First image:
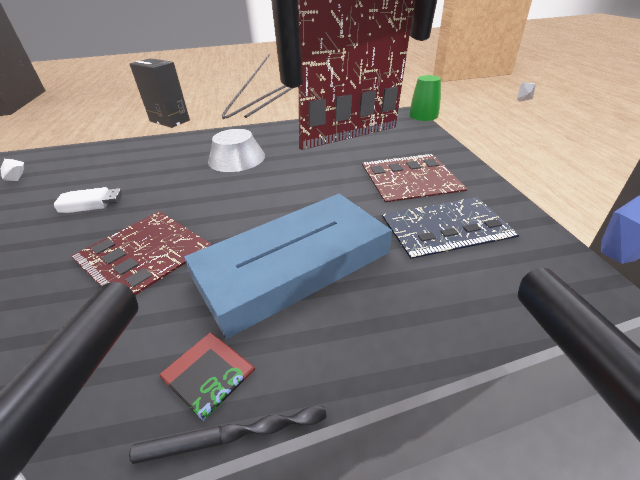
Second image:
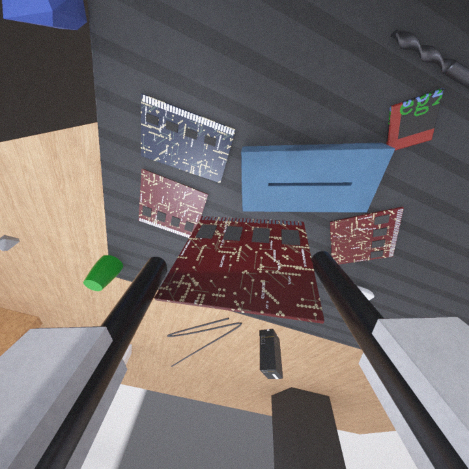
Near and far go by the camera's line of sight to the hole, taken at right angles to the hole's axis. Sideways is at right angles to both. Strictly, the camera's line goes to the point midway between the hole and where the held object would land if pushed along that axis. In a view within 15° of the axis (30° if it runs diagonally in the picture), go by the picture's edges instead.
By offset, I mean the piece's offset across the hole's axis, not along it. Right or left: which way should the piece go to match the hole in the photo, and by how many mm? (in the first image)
Left, 33.3 mm
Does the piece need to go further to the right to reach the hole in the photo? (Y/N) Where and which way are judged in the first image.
N
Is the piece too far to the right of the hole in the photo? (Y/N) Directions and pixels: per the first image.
Y
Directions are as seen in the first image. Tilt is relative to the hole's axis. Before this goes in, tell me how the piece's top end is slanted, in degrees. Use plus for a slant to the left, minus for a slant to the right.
-3.9°
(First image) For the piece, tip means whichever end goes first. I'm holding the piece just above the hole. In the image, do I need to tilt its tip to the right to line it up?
Yes
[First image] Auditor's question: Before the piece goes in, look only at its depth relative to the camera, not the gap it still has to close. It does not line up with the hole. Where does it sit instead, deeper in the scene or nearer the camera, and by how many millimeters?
Deeper in the scene, 23.8 mm
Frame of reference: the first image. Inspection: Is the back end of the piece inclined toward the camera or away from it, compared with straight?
The back end is inclined 2.2° away from the camera.
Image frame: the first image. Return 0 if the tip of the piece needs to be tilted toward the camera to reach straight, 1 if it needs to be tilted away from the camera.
1
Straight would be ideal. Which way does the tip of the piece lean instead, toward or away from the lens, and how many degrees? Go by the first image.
Toward the lens, 2.2°
